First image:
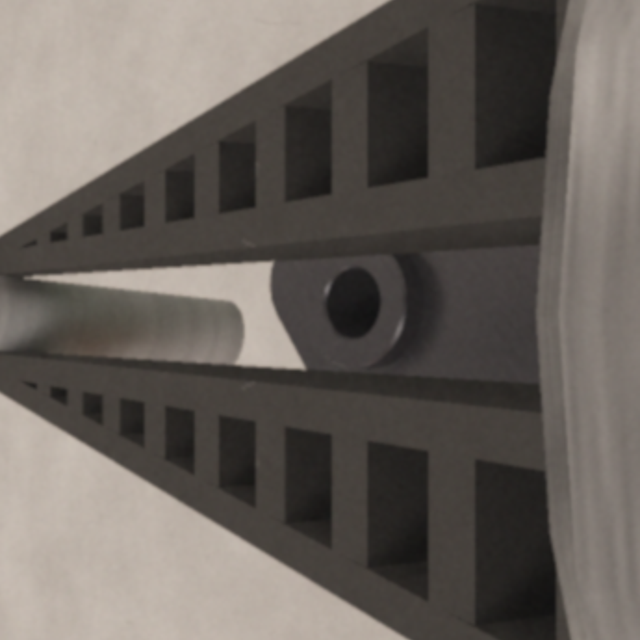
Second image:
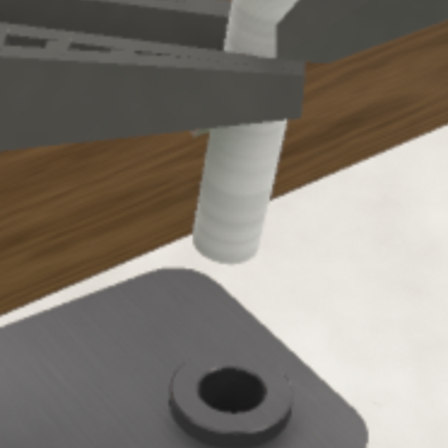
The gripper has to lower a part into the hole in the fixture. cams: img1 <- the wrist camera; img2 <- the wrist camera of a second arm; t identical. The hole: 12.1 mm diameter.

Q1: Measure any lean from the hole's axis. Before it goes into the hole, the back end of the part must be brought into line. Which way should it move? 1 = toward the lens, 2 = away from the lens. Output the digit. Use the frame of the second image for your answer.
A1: 2

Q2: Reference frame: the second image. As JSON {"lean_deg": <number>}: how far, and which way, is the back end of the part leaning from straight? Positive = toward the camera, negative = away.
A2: {"lean_deg": 4}

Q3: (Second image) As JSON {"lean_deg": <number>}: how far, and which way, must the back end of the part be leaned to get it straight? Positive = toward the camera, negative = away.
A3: {"lean_deg": -4}

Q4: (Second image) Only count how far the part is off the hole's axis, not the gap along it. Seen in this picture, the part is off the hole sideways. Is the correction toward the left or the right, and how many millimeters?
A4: Toward the right, 3 mm

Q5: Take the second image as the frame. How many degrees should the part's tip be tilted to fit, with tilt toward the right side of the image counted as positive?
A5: 5°

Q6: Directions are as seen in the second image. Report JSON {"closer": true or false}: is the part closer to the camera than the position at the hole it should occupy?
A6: {"closer": false}

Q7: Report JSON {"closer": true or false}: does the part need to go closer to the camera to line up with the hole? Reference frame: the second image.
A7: {"closer": true}

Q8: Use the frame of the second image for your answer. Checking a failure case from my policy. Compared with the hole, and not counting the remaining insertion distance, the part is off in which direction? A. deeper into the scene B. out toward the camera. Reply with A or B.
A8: A
